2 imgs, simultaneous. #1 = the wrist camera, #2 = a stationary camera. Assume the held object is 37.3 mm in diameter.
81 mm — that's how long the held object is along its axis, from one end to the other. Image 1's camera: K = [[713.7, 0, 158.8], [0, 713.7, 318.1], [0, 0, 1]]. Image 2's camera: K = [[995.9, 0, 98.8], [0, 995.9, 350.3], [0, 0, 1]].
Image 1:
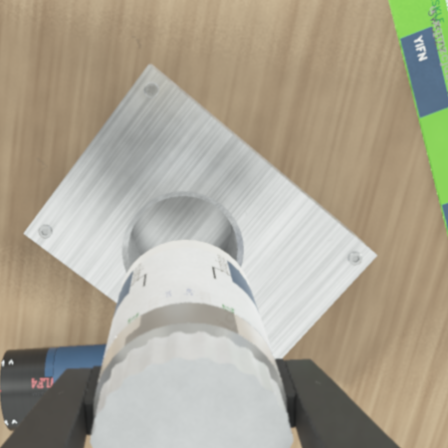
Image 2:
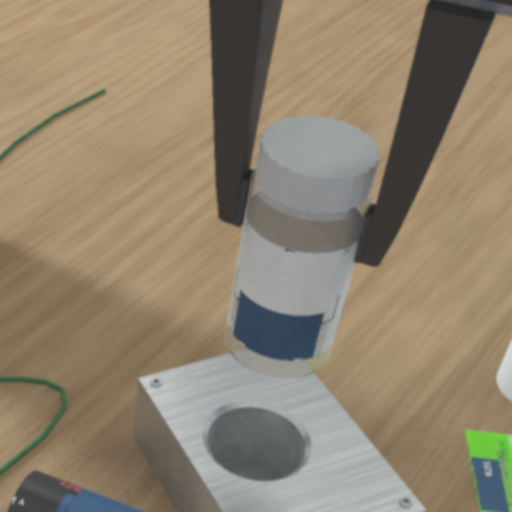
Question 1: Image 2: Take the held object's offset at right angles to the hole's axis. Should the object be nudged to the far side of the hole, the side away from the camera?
Yes
